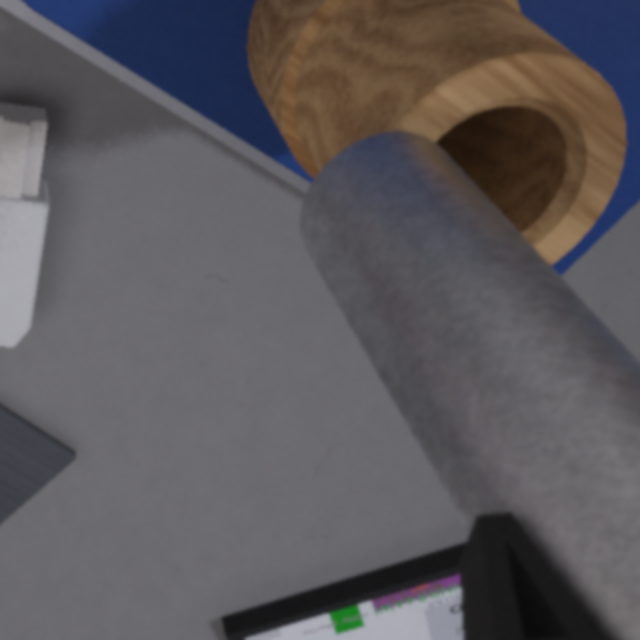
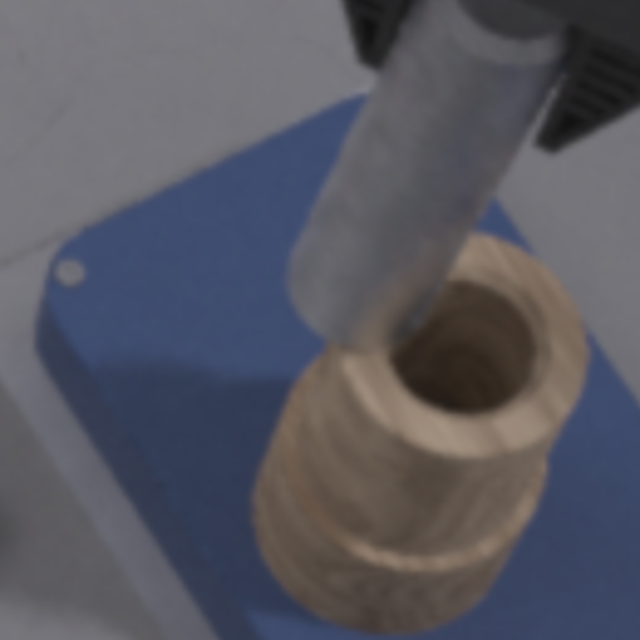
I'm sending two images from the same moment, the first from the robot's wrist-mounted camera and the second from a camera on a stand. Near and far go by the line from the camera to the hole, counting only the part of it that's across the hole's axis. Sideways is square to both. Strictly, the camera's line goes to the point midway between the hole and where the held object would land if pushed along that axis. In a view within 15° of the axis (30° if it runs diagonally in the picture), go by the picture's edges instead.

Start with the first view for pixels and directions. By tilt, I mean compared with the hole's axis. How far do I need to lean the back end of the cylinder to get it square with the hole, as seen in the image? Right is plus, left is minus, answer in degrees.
-2°
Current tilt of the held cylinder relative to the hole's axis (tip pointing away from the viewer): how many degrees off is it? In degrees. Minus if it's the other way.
-2
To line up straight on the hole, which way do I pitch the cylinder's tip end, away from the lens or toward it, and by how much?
Away from the lens, 2°
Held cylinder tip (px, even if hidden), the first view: [371, 200]
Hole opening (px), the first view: [492, 189]
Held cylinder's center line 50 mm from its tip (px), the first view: [580, 486]
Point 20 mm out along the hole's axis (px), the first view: [566, 276]
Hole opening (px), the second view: [463, 341]
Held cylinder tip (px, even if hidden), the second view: [356, 288]
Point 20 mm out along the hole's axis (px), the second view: [495, 273]
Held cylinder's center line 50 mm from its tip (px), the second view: [447, 114]
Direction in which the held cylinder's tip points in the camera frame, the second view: [-0.05, 0.36, 0.93]
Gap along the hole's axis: 0.9 mm
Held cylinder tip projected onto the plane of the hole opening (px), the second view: [355, 291]
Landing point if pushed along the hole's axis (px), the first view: [369, 197]
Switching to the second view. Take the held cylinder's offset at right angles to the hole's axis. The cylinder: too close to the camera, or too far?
Too far
